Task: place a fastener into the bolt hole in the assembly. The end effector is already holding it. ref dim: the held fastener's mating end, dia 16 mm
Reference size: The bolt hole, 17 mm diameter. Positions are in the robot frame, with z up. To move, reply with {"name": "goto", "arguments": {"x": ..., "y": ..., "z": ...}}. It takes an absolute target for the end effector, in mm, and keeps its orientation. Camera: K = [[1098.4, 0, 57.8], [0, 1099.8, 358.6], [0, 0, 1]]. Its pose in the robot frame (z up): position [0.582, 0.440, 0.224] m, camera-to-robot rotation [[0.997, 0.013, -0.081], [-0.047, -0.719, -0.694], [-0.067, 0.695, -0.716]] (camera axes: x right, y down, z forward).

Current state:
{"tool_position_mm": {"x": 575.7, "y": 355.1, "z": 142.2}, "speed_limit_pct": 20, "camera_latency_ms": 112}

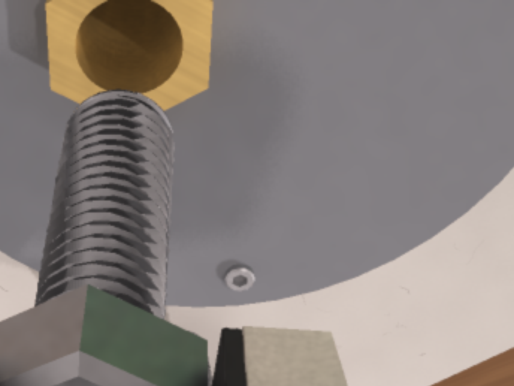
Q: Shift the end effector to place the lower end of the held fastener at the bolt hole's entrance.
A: {"name": "goto", "arguments": {"x": 576.6, "y": 356.9, "z": 119.7}}
